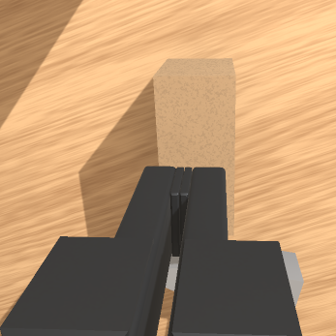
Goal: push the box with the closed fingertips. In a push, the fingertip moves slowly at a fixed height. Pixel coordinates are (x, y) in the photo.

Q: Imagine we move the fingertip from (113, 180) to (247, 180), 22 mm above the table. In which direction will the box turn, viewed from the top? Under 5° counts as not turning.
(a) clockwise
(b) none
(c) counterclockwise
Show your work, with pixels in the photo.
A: In the photo, it goes mostly right.
The center of mass is at (199, 143).
The push's line passes below the center of mass.
Pushing right, below the center of mass, turns it counterclockwise.
Answer: c
